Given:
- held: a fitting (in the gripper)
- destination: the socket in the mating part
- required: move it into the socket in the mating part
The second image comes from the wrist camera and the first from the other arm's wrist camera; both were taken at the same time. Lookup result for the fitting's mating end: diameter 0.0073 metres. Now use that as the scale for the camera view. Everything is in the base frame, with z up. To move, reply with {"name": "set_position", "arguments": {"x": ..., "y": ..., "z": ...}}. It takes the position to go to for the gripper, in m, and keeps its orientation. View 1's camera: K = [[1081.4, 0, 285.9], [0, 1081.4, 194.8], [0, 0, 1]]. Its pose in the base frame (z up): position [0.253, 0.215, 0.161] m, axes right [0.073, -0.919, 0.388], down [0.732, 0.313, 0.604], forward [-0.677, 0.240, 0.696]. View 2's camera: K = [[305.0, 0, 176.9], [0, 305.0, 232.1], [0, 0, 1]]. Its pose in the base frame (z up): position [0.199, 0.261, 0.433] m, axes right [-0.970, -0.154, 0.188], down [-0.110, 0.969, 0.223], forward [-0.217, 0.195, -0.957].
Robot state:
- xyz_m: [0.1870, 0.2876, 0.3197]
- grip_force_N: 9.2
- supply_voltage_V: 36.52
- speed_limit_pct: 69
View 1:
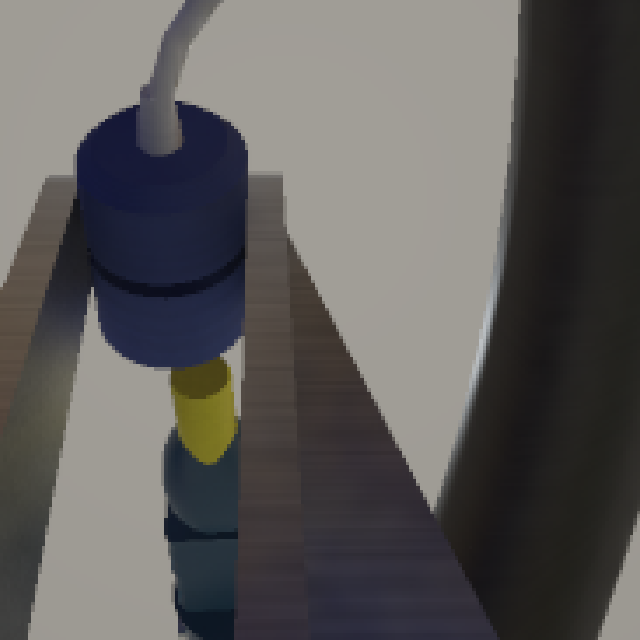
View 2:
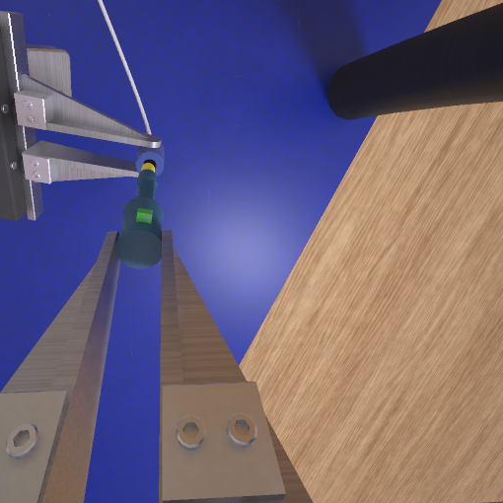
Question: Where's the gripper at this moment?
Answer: [0.1870, 0.2876, 0.3197]

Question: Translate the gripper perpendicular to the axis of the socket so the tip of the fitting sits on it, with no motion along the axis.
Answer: {"name": "set_position", "arguments": {"x": 0.1864, "y": 0.2898, "z": 0.3188}}
